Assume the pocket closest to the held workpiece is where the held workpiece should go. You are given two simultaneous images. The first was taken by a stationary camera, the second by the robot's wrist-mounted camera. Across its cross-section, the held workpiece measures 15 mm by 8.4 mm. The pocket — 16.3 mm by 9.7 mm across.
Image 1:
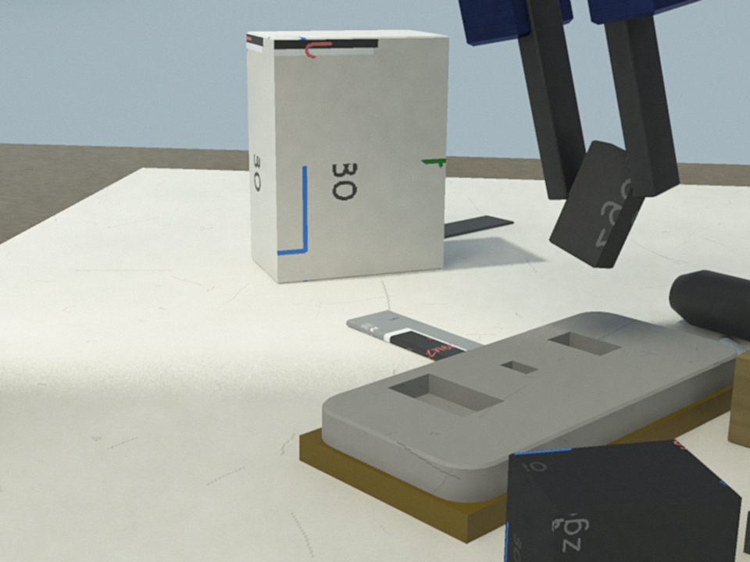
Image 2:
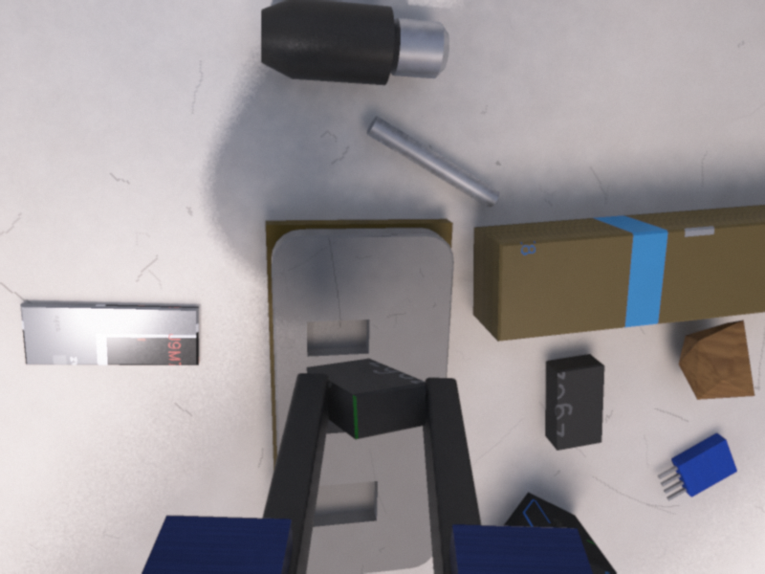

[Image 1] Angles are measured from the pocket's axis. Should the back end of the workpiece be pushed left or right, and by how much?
Left, 19.9°

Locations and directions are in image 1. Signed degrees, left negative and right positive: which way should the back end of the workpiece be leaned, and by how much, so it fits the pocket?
-19.9°

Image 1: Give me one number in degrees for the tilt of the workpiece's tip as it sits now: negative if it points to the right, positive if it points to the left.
+19.9°

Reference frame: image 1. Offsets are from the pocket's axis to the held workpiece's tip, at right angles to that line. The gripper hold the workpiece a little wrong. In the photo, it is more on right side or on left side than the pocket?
Left side
